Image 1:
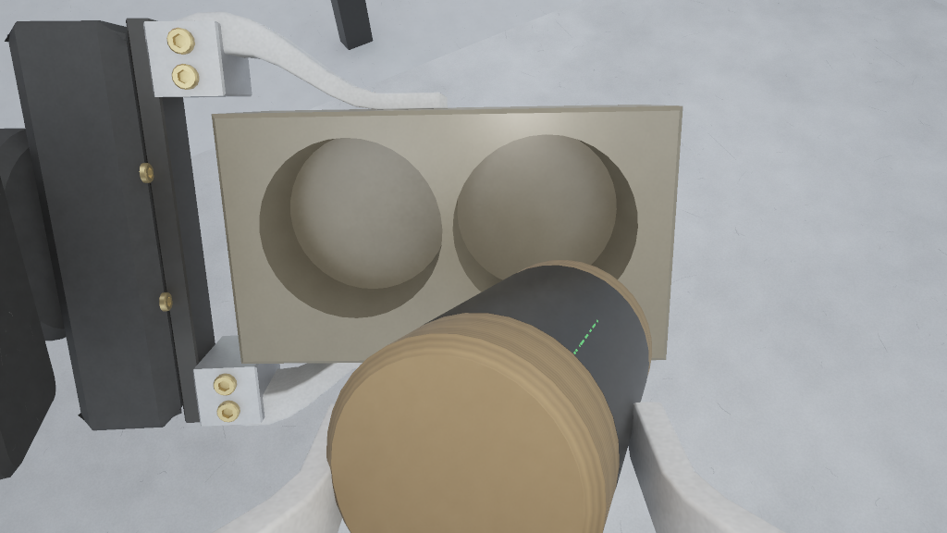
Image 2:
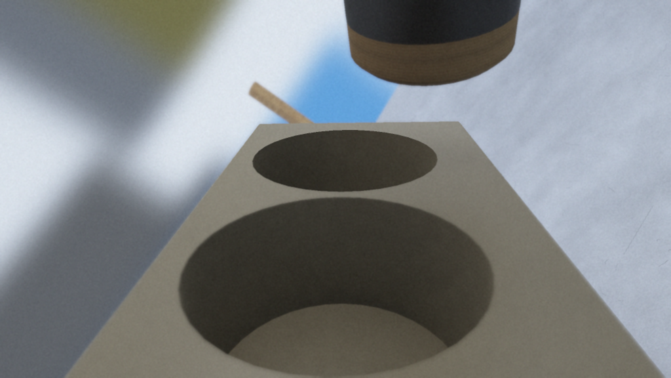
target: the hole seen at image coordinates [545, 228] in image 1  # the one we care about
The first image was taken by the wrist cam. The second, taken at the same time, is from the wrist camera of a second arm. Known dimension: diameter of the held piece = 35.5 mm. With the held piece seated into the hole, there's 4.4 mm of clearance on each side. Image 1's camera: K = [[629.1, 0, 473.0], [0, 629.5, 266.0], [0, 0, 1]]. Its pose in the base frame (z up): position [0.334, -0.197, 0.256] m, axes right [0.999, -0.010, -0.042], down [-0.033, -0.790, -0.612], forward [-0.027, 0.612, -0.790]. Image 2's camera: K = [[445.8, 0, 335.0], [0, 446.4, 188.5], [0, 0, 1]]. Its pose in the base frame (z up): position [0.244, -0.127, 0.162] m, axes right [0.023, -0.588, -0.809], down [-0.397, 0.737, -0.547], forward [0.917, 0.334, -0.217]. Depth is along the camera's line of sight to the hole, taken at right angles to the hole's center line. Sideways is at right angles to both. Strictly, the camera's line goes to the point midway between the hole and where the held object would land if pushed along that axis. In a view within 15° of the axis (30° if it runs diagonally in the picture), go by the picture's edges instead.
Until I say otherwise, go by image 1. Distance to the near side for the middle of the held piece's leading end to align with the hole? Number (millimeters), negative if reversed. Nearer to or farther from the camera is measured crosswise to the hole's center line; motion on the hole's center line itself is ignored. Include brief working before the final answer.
Image 1: leading end at (565, 341), hole at (545, 228)
Image 2: leading end at (429, 49), hole at (344, 155)
Let g be the gap along the axis, d the offset away from image 1's camera, and s the offset to the right in image 1
s ≈ -4.7 mm
In image 1 it looks 23.4 mm out along the axis: 0.22 g + 0.97 d + 0.07 s = 23.4
In image 2 it looks 23.2 mm out along the axis: 0.95 g + 0.11 d + 0.31 s = 23.2
Solving: g = 23.7 mm, d = 19.1 mm
Answer: 19.1
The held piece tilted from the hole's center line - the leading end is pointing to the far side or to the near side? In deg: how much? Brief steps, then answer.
Leading end at (565, 341)
50 mm back along its center line: (489, 436)
If it were straight, that would be at (612, 481)
The difference has a component of 69.7 px to the near side
At about 6.63 px/mm, that's 69.7 / 6.63 = 10.5 mm
Its rear end leans asin(10.5 / 50) = 12° that way, so its leading end points to the far side
Answer: 12° to the far side
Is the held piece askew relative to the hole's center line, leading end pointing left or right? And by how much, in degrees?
16° right
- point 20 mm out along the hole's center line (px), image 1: (553, 247)
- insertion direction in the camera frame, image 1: [0.02, -0.26, 0.97]
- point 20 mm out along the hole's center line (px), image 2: (342, 70)
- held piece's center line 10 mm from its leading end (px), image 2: (429, 4)
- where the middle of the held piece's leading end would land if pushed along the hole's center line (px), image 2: (423, 151)
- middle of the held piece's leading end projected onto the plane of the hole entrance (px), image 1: (553, 305)
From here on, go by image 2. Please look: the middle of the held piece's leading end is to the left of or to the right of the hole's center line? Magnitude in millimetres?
19.2 mm right
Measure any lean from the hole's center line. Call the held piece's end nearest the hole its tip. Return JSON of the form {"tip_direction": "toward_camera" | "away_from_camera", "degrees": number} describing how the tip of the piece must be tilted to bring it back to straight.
{"tip_direction": "toward_camera", "degrees": 20}
